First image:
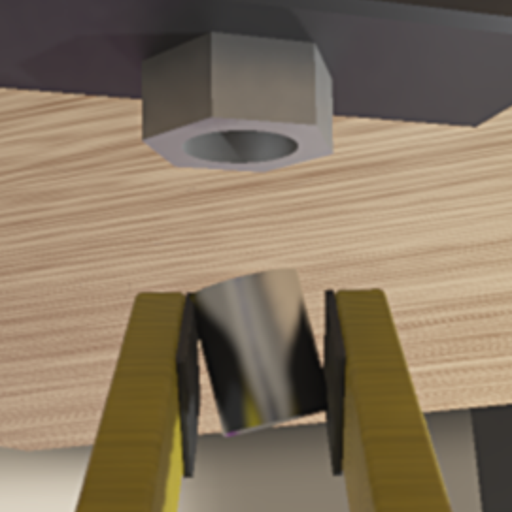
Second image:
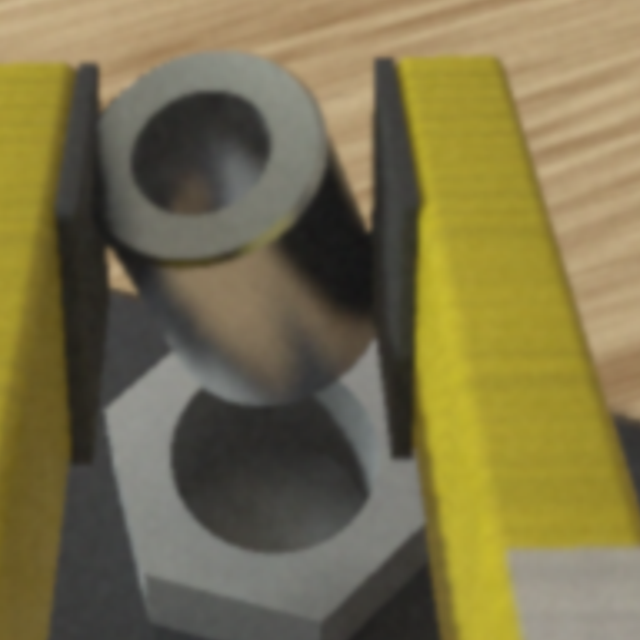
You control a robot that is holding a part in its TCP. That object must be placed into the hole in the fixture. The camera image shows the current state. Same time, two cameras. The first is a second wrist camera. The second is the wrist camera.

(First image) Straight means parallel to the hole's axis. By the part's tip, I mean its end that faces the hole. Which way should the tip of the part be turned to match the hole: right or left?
Right
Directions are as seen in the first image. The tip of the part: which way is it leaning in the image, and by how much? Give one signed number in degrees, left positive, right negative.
14°
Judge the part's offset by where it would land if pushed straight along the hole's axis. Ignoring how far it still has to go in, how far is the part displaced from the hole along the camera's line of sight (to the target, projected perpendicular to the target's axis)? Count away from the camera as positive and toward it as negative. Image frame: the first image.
+4 mm
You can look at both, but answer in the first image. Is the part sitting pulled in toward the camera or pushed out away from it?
Pushed out away from the camera, 4 mm.
